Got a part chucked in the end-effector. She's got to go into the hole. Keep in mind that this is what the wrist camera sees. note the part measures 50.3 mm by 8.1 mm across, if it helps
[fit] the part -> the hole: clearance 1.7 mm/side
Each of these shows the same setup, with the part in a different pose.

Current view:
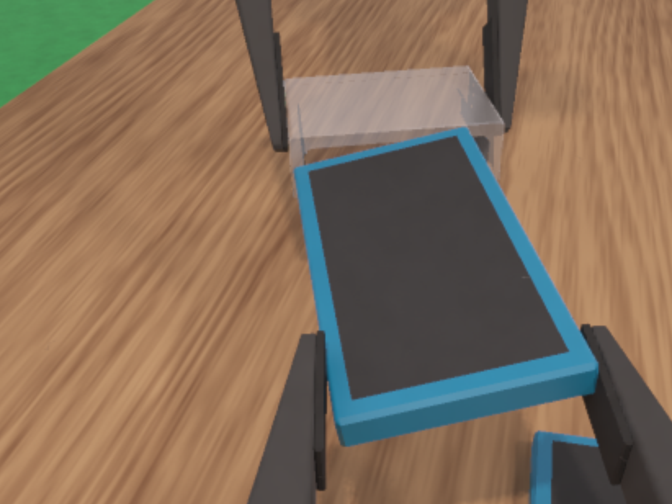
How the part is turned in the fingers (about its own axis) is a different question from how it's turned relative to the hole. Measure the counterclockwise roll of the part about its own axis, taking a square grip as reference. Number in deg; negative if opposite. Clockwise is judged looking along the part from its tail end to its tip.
+9
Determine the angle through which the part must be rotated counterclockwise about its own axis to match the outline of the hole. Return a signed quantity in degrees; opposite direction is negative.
-9
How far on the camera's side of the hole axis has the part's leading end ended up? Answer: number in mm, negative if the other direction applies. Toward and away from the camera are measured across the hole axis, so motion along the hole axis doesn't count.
+4.0
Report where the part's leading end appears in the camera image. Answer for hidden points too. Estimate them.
[381, 158]
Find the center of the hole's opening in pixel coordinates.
[396, 161]
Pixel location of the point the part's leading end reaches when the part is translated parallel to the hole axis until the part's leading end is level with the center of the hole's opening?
[380, 154]
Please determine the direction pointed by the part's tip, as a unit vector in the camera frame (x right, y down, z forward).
[-0.10, -0.66, 0.74]

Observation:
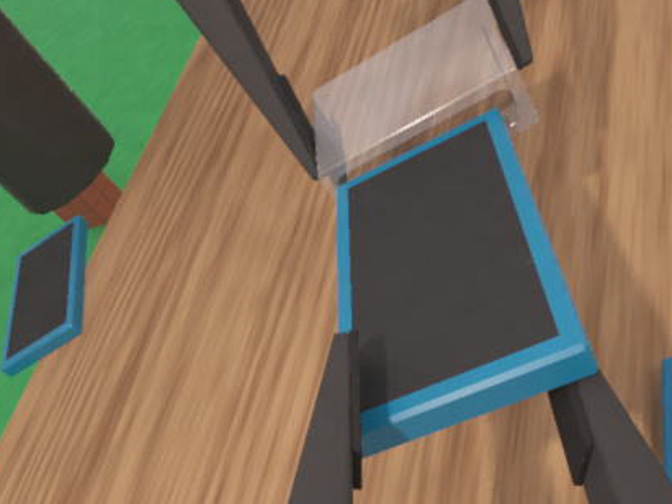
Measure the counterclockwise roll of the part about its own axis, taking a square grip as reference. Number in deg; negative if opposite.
+27
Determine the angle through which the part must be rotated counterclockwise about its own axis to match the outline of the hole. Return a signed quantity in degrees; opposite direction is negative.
+2
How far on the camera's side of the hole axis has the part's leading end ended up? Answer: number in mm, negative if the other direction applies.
-1.7
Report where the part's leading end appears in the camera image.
[419, 159]
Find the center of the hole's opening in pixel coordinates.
[426, 150]
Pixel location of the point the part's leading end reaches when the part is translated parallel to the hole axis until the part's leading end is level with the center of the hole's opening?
[418, 157]
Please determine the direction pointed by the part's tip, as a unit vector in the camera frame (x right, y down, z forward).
[0.01, -0.66, 0.75]
